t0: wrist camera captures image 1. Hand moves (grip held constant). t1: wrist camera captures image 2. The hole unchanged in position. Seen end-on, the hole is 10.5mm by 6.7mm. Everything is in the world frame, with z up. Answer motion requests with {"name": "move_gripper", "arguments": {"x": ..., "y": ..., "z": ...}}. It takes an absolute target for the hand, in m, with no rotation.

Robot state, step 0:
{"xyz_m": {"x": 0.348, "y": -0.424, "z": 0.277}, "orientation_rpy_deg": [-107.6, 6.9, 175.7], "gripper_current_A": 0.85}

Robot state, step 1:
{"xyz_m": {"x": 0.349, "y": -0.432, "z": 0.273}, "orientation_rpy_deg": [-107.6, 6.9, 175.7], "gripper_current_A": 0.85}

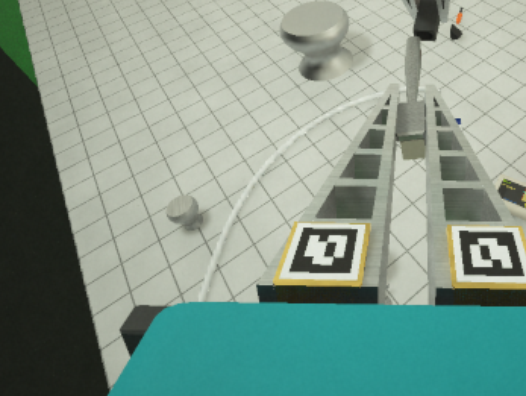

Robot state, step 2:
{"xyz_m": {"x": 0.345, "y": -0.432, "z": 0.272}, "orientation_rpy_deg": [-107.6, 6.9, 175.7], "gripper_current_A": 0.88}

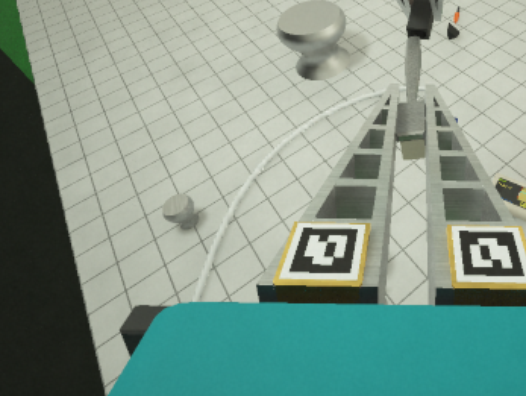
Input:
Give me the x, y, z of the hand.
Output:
{"x": 0.345, "y": -0.432, "z": 0.272}
